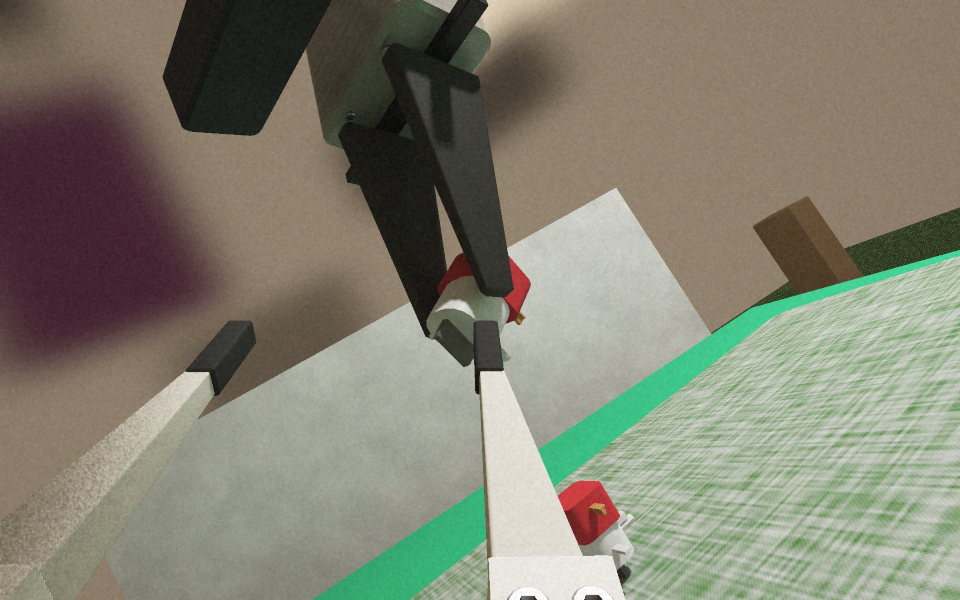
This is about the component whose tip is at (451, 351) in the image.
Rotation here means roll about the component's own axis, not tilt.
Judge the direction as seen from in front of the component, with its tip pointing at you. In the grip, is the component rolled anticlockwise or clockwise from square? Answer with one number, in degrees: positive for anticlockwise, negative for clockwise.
-11

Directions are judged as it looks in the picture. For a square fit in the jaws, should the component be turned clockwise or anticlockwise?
Anticlockwise

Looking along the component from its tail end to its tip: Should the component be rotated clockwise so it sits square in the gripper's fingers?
Yes
